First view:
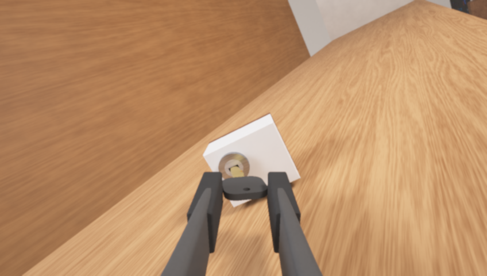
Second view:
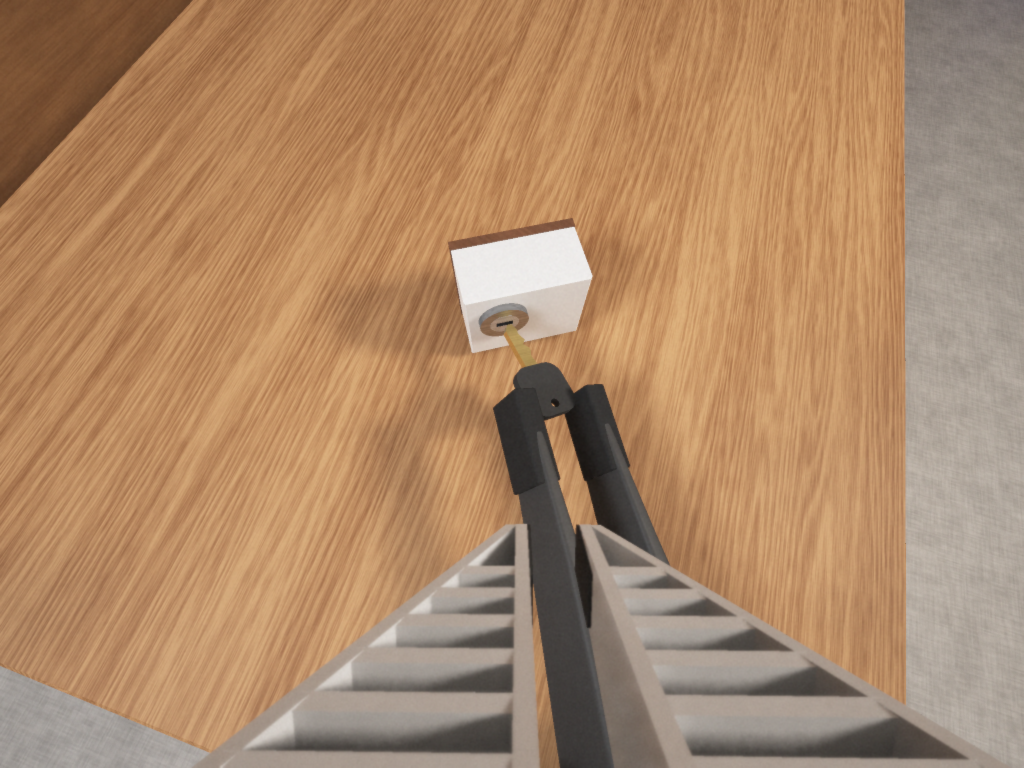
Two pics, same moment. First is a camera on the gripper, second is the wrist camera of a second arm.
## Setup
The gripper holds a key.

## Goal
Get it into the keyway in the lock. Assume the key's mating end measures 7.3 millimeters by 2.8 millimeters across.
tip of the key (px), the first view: [235, 168]
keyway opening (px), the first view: [233, 168]
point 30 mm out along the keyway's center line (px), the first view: [230, 188]
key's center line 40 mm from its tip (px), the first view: [246, 191]
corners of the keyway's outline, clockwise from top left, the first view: [228, 168], [237, 164], [239, 167], [230, 172]
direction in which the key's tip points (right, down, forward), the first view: [-0.20, -0.19, 0.96]
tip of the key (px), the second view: [508, 326]
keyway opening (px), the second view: [504, 323]
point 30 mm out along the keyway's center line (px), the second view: [521, 384]
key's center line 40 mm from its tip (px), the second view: [551, 402]
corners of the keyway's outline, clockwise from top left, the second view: [496, 323], [512, 320], [512, 323], [496, 327]
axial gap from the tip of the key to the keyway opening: 1.7 mm
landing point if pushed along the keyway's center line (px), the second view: [507, 323]
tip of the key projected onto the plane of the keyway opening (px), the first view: [235, 167]
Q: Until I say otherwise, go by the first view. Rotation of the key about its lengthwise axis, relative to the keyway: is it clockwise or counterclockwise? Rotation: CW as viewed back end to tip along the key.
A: clockwise
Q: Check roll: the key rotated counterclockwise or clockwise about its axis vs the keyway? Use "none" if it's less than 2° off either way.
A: clockwise
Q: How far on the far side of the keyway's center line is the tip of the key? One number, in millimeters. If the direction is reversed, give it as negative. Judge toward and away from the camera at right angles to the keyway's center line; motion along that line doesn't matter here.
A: -0.7
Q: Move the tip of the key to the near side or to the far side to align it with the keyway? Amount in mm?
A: far side, 0.7 mm
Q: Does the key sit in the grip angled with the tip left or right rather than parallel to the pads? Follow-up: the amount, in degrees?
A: left, 12°
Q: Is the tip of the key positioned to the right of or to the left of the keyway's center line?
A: right
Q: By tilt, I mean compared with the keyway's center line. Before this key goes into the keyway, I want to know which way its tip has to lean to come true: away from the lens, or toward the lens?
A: Toward the lens
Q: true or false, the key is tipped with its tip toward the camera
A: false
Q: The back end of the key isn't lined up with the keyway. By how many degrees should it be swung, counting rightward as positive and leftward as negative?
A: -11°
